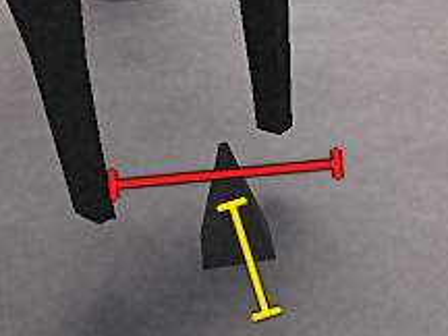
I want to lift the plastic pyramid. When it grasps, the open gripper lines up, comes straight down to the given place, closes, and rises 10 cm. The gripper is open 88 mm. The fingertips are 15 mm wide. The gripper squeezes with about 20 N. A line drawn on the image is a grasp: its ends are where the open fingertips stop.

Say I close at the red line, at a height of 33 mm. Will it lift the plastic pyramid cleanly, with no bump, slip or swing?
Yes.
